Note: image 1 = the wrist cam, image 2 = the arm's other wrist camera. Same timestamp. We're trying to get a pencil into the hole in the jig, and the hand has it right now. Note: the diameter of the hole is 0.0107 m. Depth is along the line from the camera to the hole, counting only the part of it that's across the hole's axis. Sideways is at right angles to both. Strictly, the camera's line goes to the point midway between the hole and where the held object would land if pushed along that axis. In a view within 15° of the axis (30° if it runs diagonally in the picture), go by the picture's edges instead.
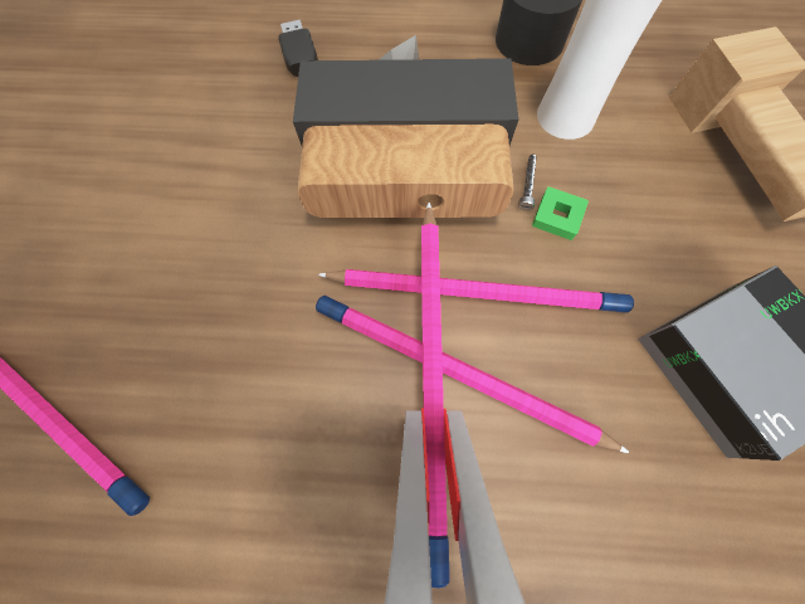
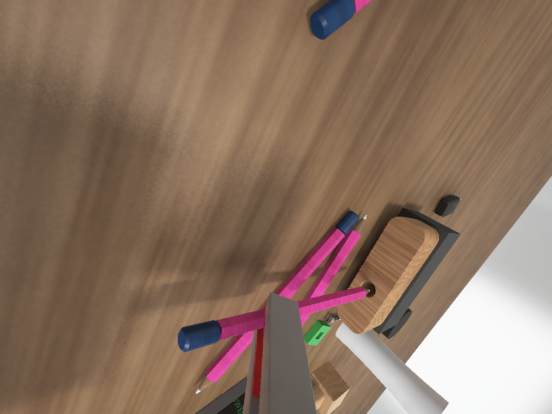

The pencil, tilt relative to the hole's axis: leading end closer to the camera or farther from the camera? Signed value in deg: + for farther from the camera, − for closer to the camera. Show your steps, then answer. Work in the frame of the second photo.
If it were straight, the pencil would be seen about 28° from end-on
It's seen about 28° from end-on
Its tail end leans 28 - 28 = 0°
=> 0
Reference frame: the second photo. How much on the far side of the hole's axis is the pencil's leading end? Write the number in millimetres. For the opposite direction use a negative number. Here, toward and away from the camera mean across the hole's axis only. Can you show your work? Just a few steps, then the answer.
The second photo: leading end at (369, 290), hole at (367, 289)
The first photo: leading end at (429, 203), hole at (430, 202)
Let g be the gap along the axis, d the offset away from the second photo's camera, and s the offset downward in the second photo
s ≈ 1.0 mm
In the second photo it looks -0.8 mm out along the axis: 0.47 g + 0.88 d = -0.8
In the first photo it looks 0.2 mm out along the axis: 0.83 g + 0.36 d - 0.43 s = 0.2
Solving: g = 1.5 mm, d = -1.7 mm
=> -1.7
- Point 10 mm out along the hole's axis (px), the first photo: (431, 222)
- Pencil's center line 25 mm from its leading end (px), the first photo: (430, 254)
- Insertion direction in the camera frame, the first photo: [0.01, -0.94, 0.34]
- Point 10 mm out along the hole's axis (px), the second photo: (361, 290)
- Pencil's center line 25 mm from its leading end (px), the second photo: (351, 295)
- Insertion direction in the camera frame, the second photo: [0.71, 0.10, 0.69]
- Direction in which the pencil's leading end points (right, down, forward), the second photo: [0.71, 0.10, 0.69]
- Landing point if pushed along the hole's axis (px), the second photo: (370, 289)
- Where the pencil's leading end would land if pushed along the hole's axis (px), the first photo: (428, 200)
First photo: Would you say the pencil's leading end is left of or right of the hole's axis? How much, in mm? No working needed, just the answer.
0.7 mm left
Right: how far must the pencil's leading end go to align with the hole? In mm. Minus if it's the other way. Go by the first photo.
0.7
